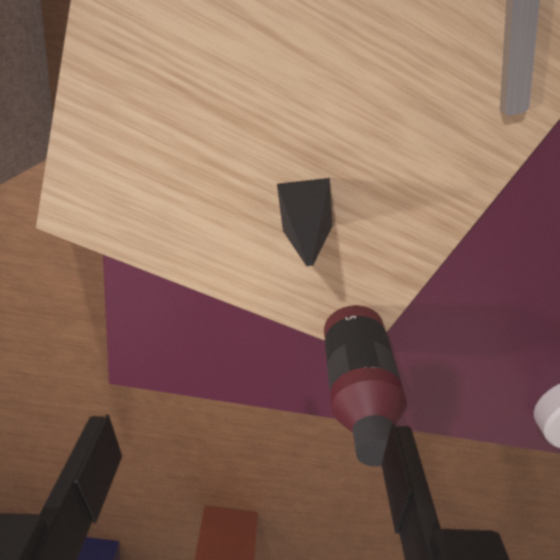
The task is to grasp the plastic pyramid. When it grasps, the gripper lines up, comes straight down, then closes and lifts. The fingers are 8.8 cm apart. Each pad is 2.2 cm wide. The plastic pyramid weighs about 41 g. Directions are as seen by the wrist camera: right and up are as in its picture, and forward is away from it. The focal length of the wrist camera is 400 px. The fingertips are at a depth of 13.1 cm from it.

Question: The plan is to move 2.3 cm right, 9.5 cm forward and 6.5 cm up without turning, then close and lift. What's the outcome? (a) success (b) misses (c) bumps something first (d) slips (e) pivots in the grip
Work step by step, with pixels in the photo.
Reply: Open fingertips: (225, 254) and (381, 258)
Their height above the table: 8.1 cm
Way in: clear.
The fingers overlap it by 0.3 cm from their tips.
Width at the pads: 0.5 cm
Once gripped, the pads press on it about 10° from head-on.
Weight: about 41 g
Center of mass: (306, 218), 0.0 cm horizontally from the middle of where it's gripped
The pads can hold that.
Answer: a
